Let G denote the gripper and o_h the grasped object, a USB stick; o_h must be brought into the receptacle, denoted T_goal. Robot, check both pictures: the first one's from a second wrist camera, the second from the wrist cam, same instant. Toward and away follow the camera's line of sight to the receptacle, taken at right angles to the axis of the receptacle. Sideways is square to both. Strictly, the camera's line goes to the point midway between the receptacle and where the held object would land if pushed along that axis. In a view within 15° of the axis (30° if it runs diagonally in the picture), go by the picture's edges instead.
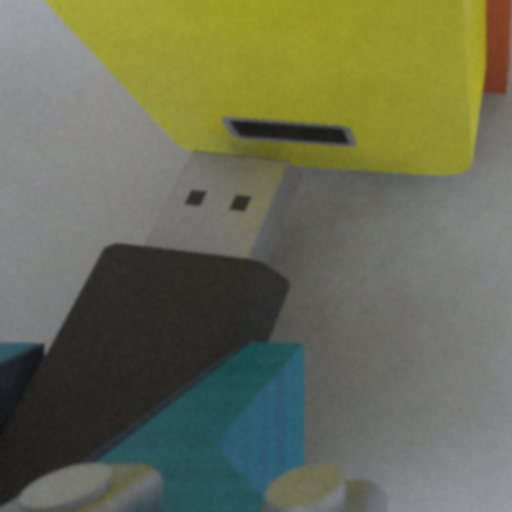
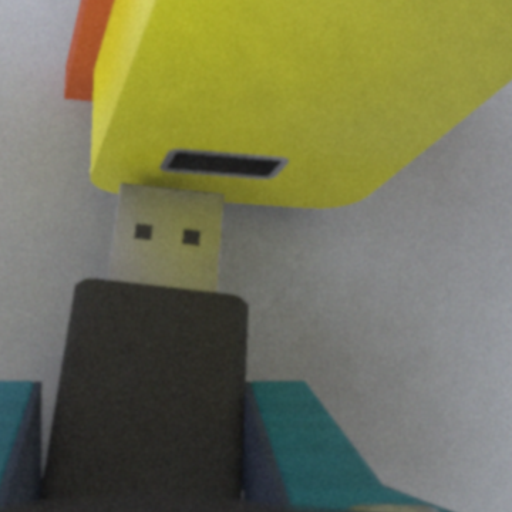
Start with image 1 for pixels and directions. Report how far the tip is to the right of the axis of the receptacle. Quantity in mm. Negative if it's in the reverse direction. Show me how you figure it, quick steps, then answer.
Tip at (248, 162), receptacle at (291, 132)
Gap along the axis ≈ 2.4 mm
Pushed straight in, it lands at (254, 143)
Its miss has a component of 32.2 px to the left
Scale that way ≈ 9.28 px/mm
Offset = 32.2 / 9.28 = 3.5 mm
Answer: -3.5
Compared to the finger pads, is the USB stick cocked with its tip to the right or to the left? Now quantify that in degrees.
7 deg right
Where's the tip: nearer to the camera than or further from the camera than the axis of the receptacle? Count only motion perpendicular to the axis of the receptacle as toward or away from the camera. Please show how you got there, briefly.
Image 1: tip at (248, 162), receptacle at (291, 132)
Image 2: tip at (171, 195), receptacle at (223, 164)
Let g be the gap along the axis, d the offset away from image 1's camera, and s the offset to the right in image 1
s ≈ -3.5 mm
In image 1 it looks 4.3 mm out along the axis: 0.93 g + 0.36 d + 0.01 s = 4.3
In image 2 it looks -6.2 mm across the axis (right is positive): -0.59 d + 0.81 s = -6.2
Solving: g = 2.5 mm, d = 5.7 mm
Answer: Further
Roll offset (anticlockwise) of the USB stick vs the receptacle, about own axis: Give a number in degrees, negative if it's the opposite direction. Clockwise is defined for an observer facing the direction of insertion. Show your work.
Across its tip, its midline runs from (200, 156) to (297, 167)
Matched to the receptacle, that would run from (196, 152) to (300, 171)
So it's rolled about 11° anticlockwise
Answer: +11
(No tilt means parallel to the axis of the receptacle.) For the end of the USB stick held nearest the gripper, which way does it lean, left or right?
left
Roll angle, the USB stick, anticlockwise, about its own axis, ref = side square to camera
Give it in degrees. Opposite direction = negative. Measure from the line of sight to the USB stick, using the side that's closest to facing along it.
+33
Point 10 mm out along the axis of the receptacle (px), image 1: (267, 216)
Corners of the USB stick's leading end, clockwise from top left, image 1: (191, 148), (289, 159), (304, 175), (210, 164)
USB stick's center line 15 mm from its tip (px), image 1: (189, 289)
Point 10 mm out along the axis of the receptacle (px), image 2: (228, 250)
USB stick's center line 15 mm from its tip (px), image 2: (158, 326)
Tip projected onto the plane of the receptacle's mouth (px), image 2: (171, 175)
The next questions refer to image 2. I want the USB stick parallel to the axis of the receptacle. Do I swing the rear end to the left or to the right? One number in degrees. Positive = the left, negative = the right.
-6
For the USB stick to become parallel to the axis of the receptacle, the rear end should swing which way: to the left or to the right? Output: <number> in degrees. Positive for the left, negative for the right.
-6
